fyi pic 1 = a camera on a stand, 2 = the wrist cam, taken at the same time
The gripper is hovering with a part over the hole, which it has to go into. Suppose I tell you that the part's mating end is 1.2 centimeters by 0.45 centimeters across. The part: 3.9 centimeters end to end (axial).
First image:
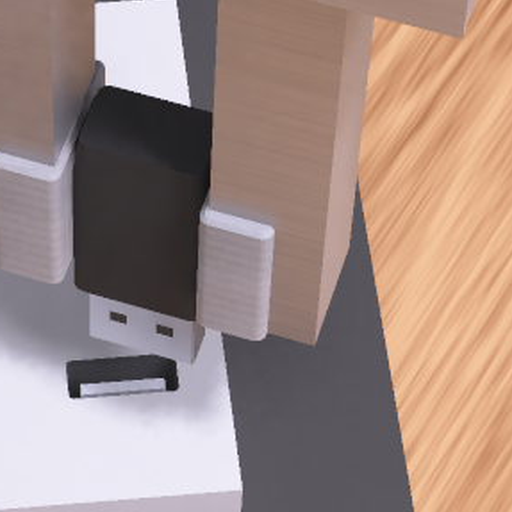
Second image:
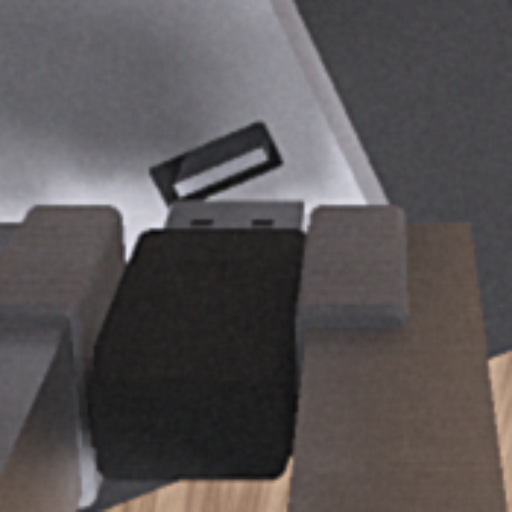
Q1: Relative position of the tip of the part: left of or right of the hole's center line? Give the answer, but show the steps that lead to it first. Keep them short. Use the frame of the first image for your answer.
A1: Tip at [147, 335], hole at [122, 375]
Gap along the axis ≈ 12.2 mm
Pushed straight in, it lands at [146, 391]
Its miss has a component of 24.6 px right
Scale that way ≈ 8.81 px/mm
Offset = 24.6 / 8.81 = 2.8 mm
Answer: right
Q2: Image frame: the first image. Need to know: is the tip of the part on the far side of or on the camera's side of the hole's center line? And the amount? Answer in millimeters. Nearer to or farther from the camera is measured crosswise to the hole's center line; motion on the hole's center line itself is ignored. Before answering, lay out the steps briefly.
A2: The first image: tip at [147, 335], hole at [122, 375]
The second image: tip at [239, 223], hole at [215, 167]
Let g be the gap along the axis, d the offset away from the first image's camera, and s the offset to the right in the first image
s ≈ 2.8 mm
In the first image it looks 4.5 mm out along the axis: 0.52 g + 0.86 d - 0.01 s = 4.5
In the second image it looks 4.2 mm out along the axis: 0.34 g - 0.75 d - 0.56 s = 4.2
Solving: g = 12.2 mm, d = -2.1 mm
Answer: 2.1 mm to the camera's side
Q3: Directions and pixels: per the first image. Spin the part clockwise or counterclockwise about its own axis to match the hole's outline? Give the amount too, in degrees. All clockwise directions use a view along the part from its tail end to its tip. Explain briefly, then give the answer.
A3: Across its tip, its midline runs from [95, 320] to [199, 349]
Matched to the hole, that would run from [93, 339] to [201, 330]
So it's rolled about 24° clockwise
Answer: 24° counterclockwise
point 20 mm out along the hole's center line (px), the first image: [122, 280]
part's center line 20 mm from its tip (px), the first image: [149, 234]
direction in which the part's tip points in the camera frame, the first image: [0.03, 0.57, 0.82]
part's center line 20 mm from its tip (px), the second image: [217, 315]
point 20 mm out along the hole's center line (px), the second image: [192, 244]
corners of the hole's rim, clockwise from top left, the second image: [146, 169], [262, 118], [285, 165], [170, 214]
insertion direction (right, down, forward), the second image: [0.00, -0.43, 0.90]
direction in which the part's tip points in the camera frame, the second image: [0.00, -0.43, 0.90]
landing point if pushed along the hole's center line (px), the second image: [250, 178]
